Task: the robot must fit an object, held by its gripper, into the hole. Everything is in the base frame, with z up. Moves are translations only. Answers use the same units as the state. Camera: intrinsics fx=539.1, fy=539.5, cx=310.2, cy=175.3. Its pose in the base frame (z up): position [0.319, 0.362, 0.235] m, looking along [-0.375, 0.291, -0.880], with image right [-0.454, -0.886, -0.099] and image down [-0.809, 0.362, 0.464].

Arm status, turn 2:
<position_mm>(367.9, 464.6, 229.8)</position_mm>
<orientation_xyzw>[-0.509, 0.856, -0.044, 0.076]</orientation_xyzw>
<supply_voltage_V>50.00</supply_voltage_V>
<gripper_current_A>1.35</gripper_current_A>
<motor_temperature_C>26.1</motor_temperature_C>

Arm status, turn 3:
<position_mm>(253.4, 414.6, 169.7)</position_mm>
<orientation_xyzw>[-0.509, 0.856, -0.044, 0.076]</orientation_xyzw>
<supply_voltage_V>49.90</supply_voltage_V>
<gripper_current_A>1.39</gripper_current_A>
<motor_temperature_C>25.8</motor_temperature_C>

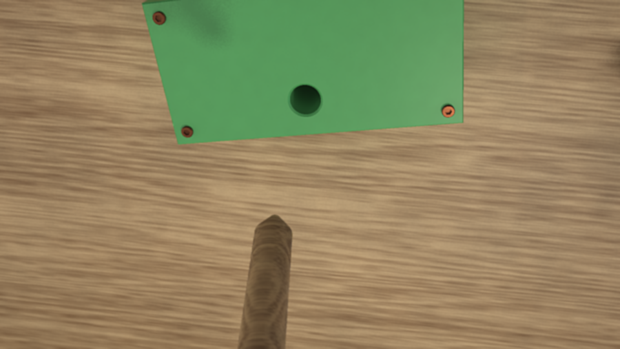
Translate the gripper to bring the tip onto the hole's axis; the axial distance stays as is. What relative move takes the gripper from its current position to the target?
(5.9, -3.2, 0.0)
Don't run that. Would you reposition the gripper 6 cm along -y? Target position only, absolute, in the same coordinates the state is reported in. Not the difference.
(253.4, 354.6, 169.7)
